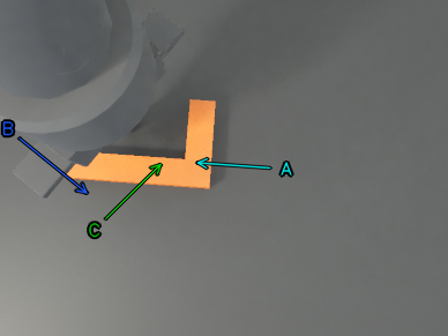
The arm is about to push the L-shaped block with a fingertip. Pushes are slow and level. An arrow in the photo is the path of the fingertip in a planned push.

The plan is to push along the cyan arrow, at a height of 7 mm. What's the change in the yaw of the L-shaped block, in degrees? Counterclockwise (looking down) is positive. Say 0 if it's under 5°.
0
